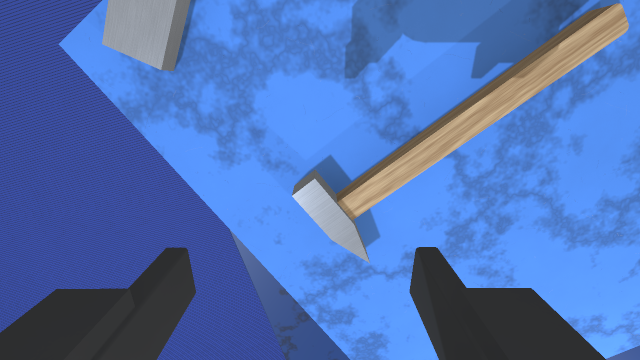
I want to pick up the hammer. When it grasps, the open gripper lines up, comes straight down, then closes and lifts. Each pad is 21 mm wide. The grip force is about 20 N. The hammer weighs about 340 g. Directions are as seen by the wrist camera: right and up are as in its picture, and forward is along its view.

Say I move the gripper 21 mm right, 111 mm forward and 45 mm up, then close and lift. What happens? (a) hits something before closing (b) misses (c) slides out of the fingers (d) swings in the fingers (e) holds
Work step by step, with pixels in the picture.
Open fingertips: (287, 164) and (389, 164)
Their height above the table: 11 mm
Way in: a finger hits the hammer at (391, 178).
Answer: a

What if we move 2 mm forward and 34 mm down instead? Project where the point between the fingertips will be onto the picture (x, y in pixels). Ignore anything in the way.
(302, 358)

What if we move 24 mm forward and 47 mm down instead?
(306, 353)

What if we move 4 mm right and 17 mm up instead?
(312, 224)

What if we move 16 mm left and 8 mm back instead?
(252, 277)
